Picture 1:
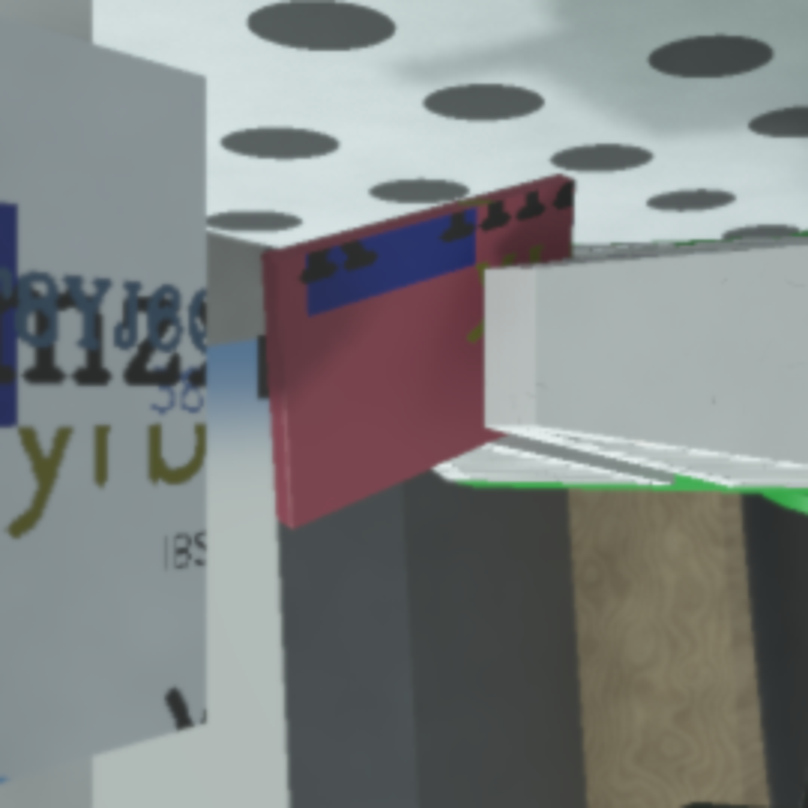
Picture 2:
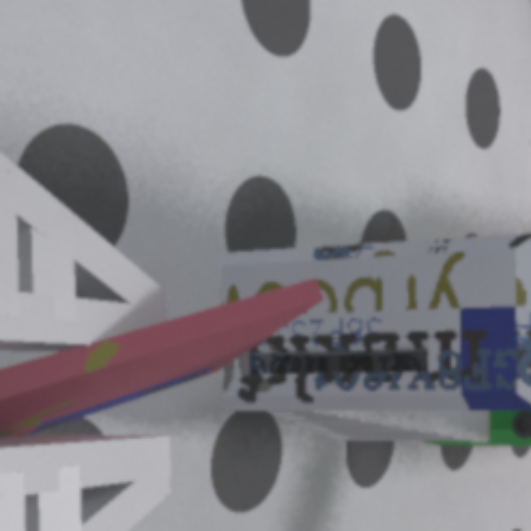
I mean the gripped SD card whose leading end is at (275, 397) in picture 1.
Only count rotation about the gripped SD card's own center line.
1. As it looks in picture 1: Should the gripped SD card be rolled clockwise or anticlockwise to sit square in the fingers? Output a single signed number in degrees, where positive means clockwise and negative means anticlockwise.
-16
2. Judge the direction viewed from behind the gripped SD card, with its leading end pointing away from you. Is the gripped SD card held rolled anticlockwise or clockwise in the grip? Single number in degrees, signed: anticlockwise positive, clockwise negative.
16
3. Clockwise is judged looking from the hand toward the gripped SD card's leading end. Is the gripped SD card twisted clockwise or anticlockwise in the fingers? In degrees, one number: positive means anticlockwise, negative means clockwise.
16
